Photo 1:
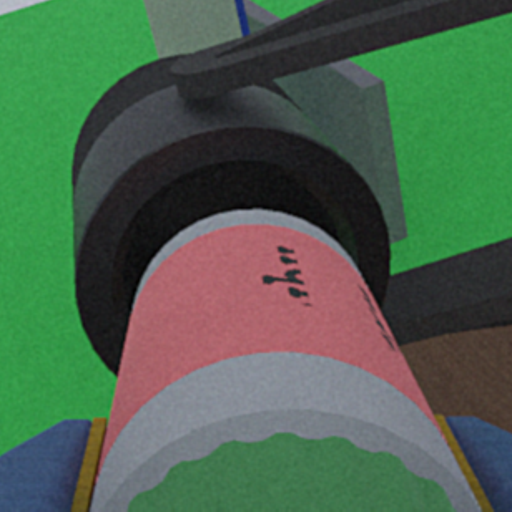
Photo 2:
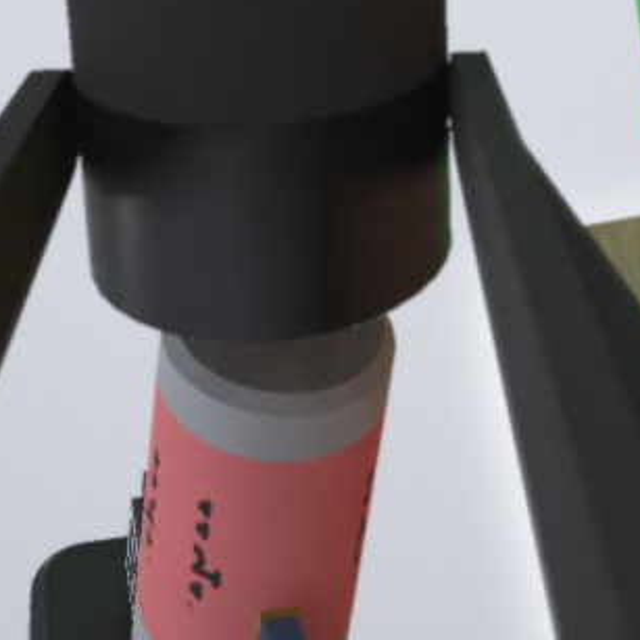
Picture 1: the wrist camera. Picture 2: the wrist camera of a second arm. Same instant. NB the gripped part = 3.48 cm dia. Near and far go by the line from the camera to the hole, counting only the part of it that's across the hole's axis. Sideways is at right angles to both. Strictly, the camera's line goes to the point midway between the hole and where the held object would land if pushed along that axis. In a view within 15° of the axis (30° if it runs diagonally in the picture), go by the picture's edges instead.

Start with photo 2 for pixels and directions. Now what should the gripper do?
Swing the gripped part's tail end 8.8 degrees to the right and 6.8 degrees toward the viewer, pivoting on its leading end. Shift the gripped part 0.6 mm to the left. Then push it straight in.
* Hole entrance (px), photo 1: (236, 278)
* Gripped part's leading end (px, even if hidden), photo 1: (251, 320)
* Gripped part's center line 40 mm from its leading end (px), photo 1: (270, 466)
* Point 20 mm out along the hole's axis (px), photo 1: (262, 342)
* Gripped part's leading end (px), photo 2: (281, 318)
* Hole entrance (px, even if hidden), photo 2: (272, 240)
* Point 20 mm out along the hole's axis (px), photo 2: (279, 364)
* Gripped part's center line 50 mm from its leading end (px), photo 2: (247, 579)
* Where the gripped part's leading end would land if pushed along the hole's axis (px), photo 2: (276, 239)
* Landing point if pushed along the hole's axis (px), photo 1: (235, 281)
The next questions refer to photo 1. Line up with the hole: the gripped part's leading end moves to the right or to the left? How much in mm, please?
Right, 0.3 mm
